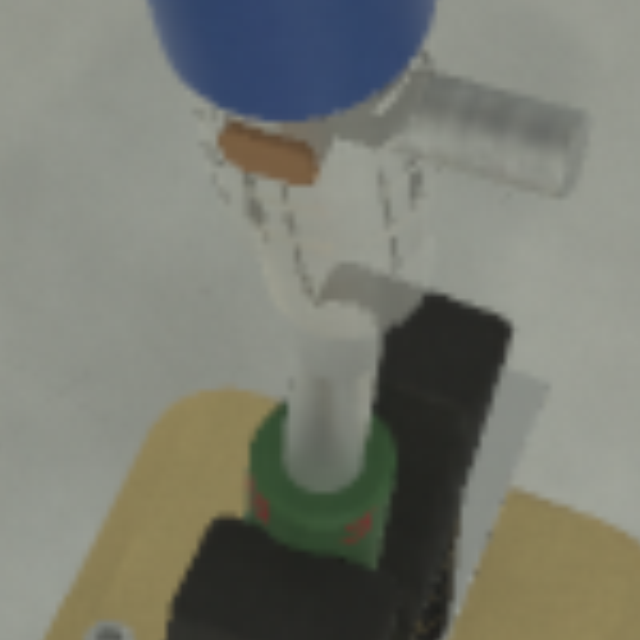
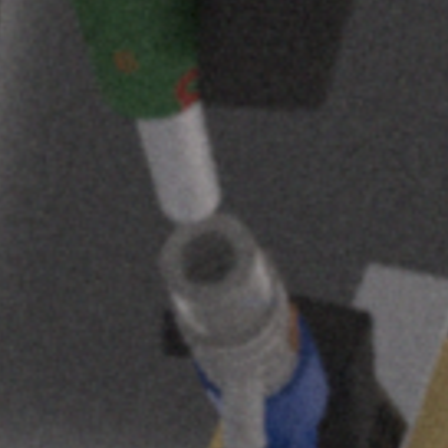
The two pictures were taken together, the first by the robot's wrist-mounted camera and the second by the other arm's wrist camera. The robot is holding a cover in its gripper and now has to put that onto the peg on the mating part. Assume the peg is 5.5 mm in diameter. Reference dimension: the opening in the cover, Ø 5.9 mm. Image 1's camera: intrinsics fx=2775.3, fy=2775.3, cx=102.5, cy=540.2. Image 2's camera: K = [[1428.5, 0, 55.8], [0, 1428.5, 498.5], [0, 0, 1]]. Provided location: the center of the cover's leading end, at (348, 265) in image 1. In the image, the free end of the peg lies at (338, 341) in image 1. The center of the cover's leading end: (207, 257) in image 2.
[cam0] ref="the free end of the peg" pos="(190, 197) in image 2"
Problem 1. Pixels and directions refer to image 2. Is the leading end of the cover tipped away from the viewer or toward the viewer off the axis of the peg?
toward

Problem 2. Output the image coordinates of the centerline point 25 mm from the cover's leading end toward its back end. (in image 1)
(302, 36)

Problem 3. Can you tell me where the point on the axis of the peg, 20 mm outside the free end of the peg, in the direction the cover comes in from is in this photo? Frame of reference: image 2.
(217, 303)

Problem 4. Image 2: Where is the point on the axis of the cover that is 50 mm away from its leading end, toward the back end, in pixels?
(277, 404)

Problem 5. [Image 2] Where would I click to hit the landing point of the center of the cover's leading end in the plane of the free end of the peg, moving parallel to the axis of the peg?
(192, 198)

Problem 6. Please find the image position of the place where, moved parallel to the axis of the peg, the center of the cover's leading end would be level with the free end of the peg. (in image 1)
(338, 344)

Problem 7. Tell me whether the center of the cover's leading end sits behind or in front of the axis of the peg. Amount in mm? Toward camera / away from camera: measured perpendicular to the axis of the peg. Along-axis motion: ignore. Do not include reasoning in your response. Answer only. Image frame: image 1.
in front, 0.2 mm
